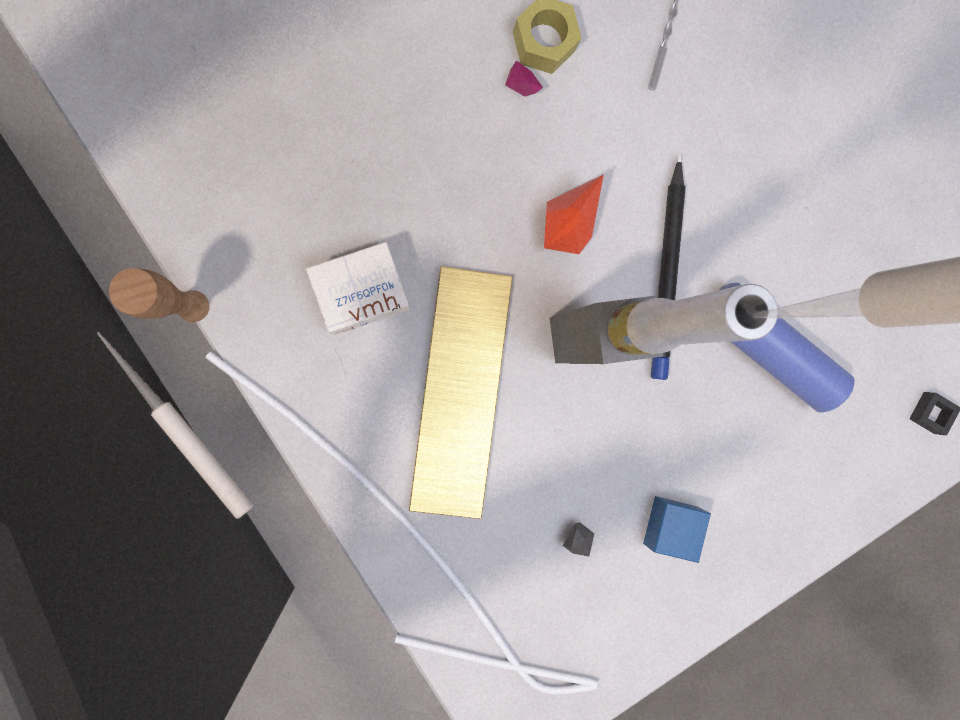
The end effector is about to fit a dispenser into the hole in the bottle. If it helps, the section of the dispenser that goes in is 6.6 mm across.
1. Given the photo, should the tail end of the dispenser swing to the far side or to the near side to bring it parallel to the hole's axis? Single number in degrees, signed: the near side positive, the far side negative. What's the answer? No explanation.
0
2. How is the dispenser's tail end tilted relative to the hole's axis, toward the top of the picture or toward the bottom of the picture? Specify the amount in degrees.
0 degrees
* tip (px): (755, 315)
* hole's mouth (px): (751, 311)
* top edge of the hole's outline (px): (749, 294)
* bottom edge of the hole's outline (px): (753, 329)
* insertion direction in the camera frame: [-0.09, 0.00, 1.00]
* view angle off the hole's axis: 27 degrees
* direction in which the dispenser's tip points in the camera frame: [-0.08, 0.00, 1.00]
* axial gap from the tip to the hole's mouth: 0.2 mm
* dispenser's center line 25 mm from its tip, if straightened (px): (808, 308)
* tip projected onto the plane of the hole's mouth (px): (754, 315)
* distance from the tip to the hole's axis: 1.4 mm
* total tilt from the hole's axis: 0 degrees
